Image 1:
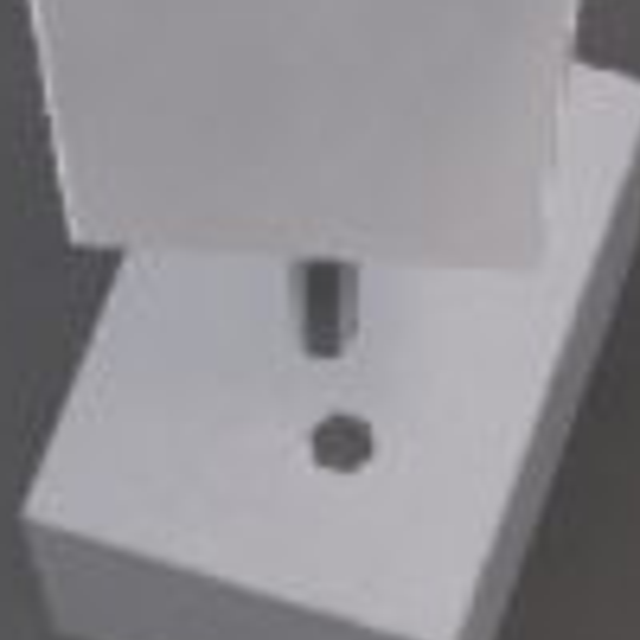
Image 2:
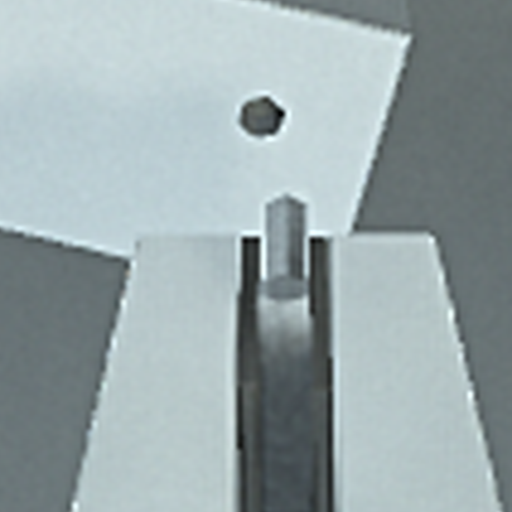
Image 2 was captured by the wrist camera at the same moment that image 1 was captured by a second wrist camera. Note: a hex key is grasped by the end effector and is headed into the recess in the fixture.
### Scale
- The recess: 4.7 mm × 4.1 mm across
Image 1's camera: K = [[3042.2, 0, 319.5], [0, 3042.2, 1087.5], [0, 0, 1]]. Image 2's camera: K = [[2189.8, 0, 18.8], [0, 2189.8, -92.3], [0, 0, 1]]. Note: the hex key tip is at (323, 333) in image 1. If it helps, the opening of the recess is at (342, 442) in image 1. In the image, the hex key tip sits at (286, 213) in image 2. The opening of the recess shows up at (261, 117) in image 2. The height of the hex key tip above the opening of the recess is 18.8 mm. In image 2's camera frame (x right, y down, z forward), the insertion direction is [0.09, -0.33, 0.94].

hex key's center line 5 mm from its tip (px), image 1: (323, 290)
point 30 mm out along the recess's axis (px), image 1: (330, 206)
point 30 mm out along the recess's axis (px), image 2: (265, 269)
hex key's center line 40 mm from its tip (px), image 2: (286, 461)
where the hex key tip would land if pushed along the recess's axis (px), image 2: (282, 122)
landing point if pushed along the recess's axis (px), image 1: (331, 469)
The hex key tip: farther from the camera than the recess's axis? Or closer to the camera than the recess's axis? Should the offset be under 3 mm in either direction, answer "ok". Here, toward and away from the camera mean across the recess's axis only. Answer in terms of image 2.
ok
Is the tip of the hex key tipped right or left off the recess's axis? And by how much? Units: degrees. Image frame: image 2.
right, 1°
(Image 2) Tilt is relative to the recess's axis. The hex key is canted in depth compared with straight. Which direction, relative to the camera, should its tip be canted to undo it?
Toward the camera
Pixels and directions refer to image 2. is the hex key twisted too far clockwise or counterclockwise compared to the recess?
counterclockwise
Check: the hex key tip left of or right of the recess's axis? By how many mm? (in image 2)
right, 1.9 mm
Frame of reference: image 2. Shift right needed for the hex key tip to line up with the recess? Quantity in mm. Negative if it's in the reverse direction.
-1.9
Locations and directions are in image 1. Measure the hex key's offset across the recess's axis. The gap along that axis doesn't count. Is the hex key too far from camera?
No
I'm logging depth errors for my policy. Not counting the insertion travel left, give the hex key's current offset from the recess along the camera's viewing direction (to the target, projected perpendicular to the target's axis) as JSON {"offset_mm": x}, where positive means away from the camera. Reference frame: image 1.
{"offset_mm": -1.9}
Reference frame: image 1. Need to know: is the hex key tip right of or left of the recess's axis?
left
